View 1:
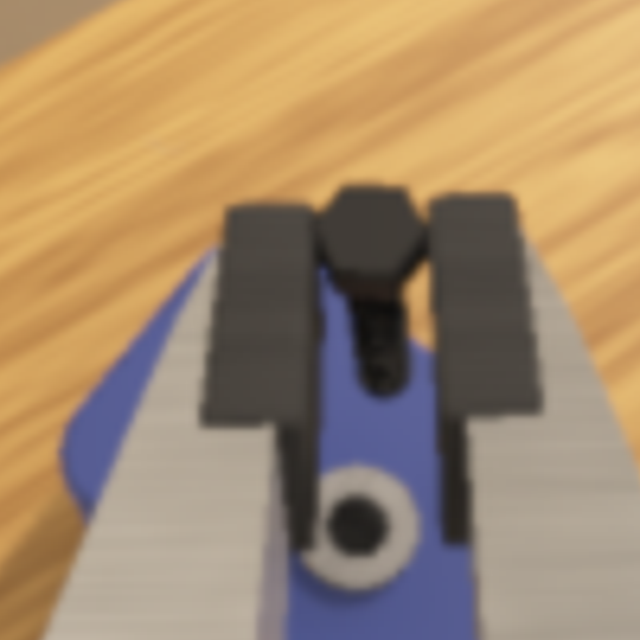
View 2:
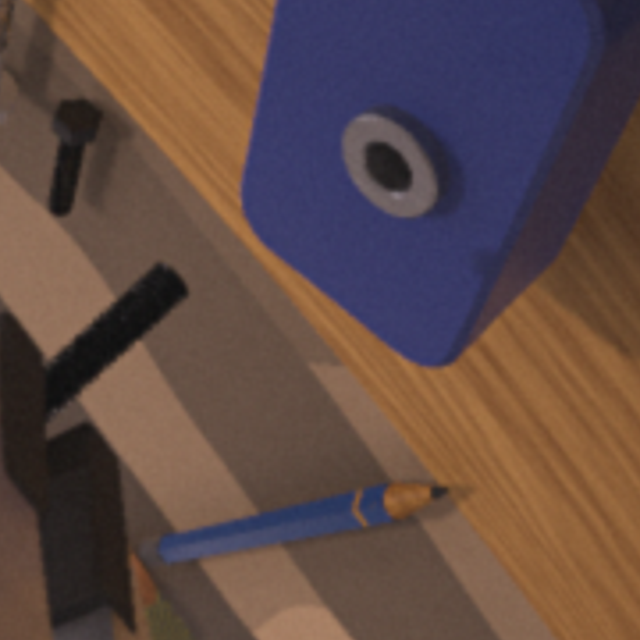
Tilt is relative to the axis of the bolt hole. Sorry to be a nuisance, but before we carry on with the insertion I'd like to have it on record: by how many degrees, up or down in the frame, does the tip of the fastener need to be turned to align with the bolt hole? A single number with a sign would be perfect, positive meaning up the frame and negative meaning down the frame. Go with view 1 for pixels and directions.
+8°
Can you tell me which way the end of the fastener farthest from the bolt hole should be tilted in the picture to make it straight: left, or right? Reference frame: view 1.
Right
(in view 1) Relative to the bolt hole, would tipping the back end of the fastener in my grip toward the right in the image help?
Yes
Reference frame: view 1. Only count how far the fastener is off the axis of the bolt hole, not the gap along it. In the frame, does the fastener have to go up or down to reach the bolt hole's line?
It has to go down in the frame.
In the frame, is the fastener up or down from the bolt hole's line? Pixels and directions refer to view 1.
It's up from the line in the frame.
